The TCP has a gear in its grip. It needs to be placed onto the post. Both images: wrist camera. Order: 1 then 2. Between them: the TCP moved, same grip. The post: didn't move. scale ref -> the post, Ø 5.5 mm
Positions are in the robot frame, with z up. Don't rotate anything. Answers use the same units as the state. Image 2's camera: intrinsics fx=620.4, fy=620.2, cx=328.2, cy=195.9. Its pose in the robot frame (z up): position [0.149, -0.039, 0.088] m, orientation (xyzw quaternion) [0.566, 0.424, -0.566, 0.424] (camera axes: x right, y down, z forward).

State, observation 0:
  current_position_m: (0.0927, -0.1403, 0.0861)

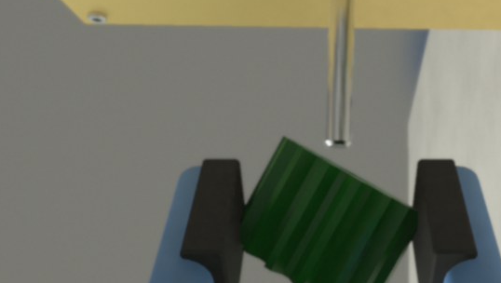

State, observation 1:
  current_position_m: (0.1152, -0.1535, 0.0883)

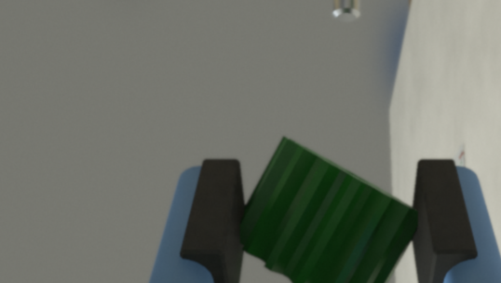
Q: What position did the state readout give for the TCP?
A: (0.1152, -0.1535, 0.0883)
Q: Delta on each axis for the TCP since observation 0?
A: (0.0225, -0.0132, 0.0022)
